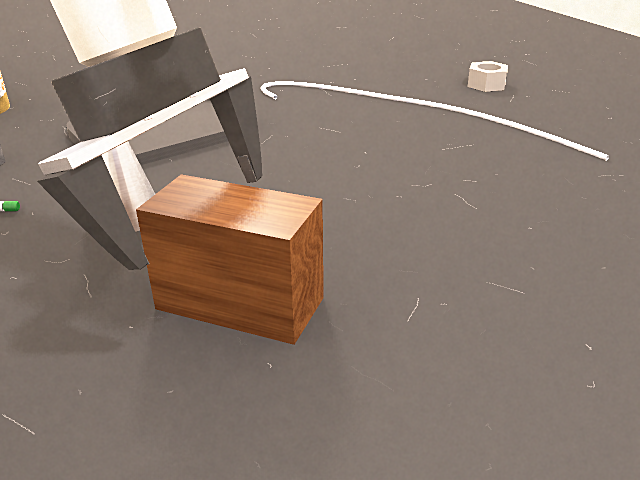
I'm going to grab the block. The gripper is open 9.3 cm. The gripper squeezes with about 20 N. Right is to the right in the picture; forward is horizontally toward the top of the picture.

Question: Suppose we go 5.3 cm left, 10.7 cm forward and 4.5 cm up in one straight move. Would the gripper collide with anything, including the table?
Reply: No
